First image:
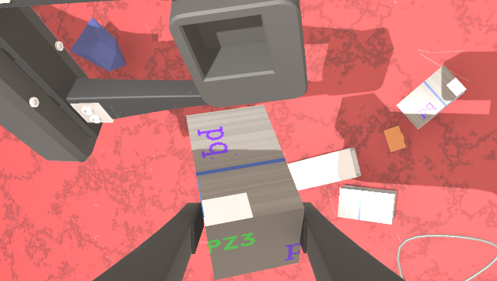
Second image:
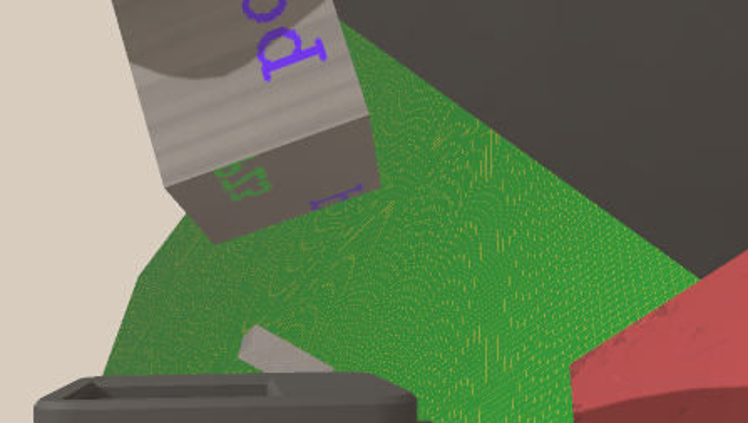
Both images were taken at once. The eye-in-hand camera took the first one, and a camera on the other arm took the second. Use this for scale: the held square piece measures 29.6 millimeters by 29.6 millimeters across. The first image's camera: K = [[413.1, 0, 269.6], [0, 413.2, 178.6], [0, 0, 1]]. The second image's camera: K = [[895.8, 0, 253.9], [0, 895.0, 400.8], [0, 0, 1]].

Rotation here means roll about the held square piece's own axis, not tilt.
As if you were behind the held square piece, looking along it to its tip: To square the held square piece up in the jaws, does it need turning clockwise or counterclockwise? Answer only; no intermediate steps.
Clockwise
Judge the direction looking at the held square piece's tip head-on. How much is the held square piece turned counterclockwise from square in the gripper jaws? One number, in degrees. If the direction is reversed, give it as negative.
-1.9
